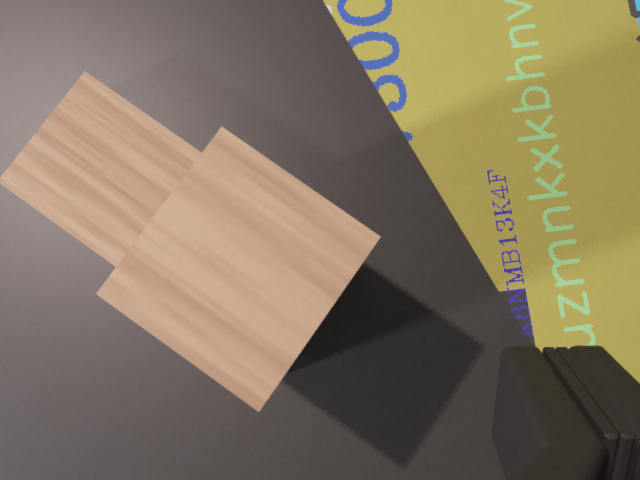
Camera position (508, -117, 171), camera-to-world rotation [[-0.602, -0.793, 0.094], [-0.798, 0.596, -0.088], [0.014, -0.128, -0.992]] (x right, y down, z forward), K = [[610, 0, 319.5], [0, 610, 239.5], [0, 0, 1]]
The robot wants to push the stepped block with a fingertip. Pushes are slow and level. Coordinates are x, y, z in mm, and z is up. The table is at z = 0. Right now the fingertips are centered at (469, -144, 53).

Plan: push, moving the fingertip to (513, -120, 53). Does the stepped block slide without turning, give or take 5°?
Yes.

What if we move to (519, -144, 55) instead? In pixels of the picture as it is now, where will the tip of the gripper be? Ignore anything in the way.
(387, 187)
